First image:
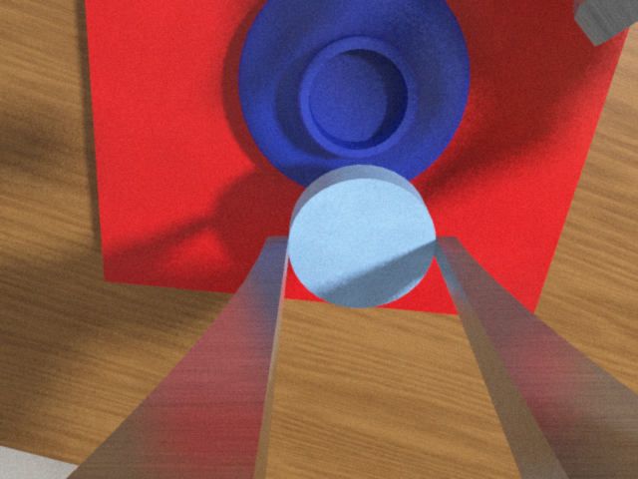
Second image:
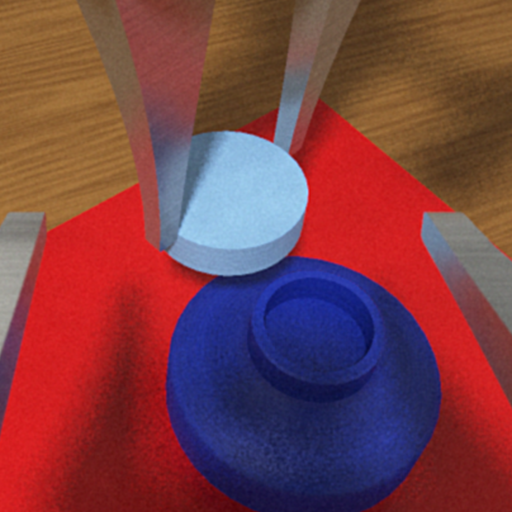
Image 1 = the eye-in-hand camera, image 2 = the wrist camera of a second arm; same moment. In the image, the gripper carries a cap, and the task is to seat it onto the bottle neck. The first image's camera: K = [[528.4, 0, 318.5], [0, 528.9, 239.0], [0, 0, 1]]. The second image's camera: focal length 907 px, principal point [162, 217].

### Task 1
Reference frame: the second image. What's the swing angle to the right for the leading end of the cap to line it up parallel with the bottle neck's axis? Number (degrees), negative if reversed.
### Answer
-3

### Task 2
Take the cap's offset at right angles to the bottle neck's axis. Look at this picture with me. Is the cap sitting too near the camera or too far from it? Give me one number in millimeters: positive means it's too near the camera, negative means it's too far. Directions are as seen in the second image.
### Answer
-19.3 mm

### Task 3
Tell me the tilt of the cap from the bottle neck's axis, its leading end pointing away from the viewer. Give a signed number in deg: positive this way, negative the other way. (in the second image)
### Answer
-1

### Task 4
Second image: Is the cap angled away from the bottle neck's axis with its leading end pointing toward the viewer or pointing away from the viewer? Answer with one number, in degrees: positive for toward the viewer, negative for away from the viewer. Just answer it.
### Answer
1
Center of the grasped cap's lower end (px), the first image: [359, 230]
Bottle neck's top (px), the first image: [358, 101]
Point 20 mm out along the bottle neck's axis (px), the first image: [363, 114]
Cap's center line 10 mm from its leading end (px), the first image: [361, 245]
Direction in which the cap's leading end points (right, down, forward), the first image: [0.00, -0.47, 0.88]
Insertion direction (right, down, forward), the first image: [0.00, -0.42, 0.91]
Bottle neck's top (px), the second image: [318, 323]
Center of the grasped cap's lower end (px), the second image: [225, 214]
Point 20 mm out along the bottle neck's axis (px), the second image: [332, 282]
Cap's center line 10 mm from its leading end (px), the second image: [227, 190]
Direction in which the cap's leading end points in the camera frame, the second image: [-0.01, 0.65, 0.76]
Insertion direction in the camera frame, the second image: [-0.05, 0.63, 0.78]
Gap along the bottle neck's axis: 13.6 mm
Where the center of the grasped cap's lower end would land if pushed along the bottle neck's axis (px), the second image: [220, 243]
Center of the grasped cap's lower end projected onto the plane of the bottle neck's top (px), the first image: [356, 214]
